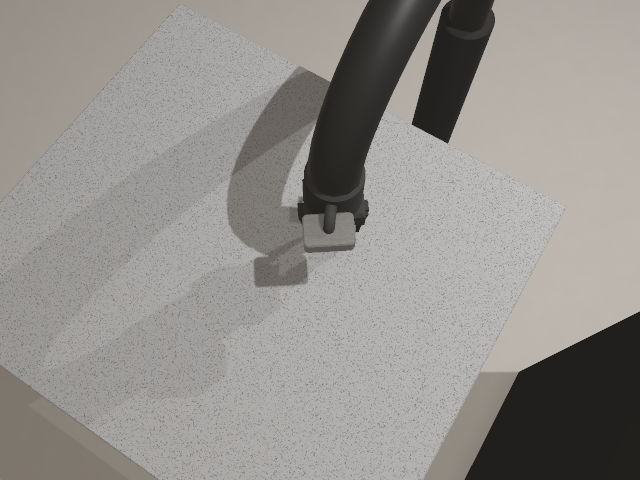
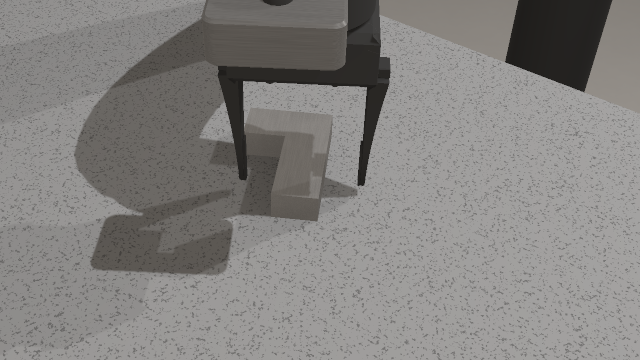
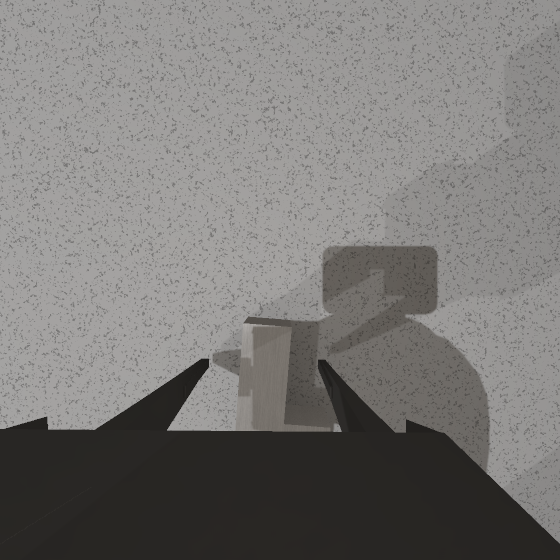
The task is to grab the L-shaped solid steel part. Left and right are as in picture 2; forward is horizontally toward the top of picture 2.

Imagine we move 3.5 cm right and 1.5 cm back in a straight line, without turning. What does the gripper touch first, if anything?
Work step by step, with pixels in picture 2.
Path of the gripper's tip: (302, 180) to (359, 197)
Height above the table: 0.8 cm to 0.8 cm
After 2.0 cm, a finger hits the L-shaped solid steel part at (275, 177).
Answer: The L-shaped solid steel part
